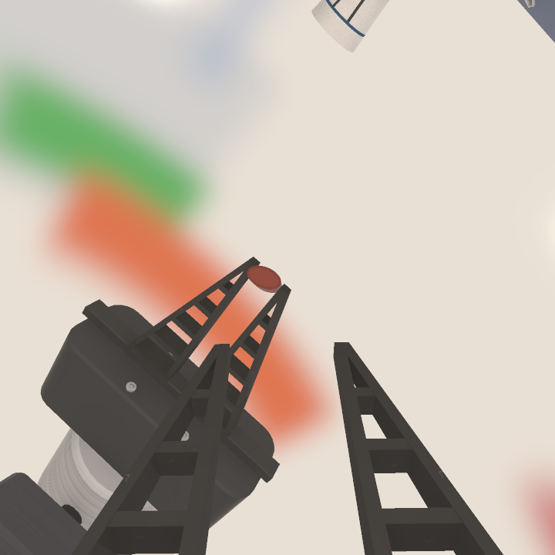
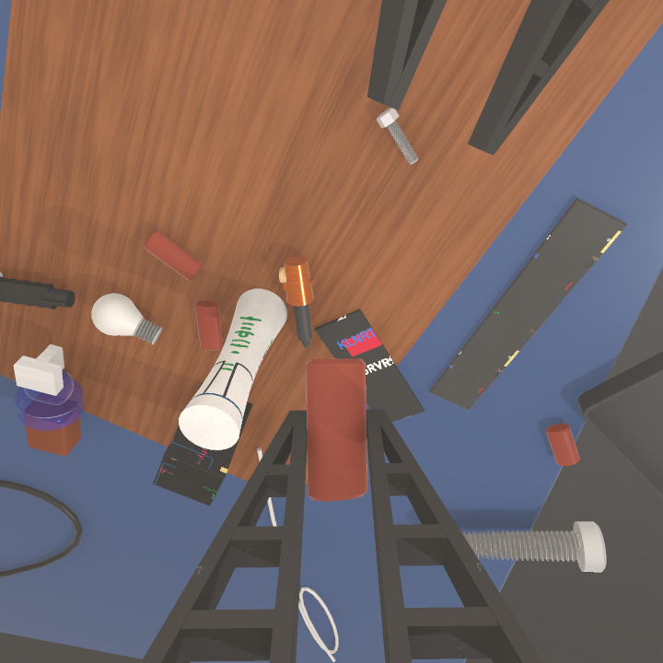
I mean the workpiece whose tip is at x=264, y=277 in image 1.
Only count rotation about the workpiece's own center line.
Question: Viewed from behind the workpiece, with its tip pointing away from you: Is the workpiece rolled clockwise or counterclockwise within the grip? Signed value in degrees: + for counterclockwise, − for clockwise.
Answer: -18
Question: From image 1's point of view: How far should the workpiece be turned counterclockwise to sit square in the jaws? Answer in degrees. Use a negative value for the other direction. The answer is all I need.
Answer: -18
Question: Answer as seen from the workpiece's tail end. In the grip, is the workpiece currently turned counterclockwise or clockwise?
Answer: clockwise
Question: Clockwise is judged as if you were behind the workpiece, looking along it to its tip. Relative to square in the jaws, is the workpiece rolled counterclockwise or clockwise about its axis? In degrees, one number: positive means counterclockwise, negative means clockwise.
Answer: -18
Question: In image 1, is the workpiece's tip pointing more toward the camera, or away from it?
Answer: toward
